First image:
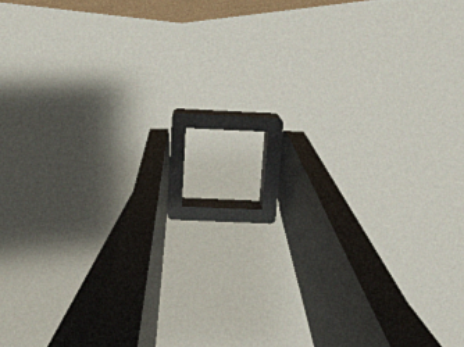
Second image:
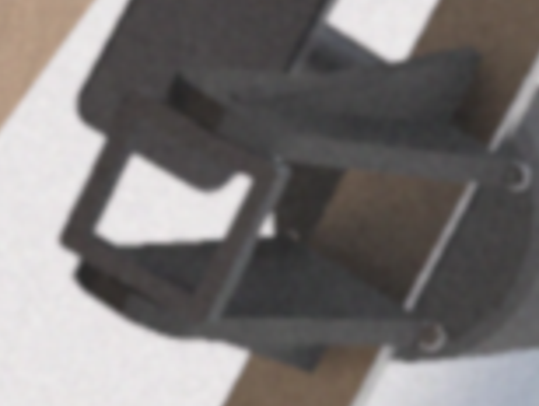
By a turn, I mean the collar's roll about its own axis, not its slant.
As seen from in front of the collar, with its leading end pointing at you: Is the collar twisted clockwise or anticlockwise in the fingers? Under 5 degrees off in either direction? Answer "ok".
ok
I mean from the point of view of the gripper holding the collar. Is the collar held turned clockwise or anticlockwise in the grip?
clockwise
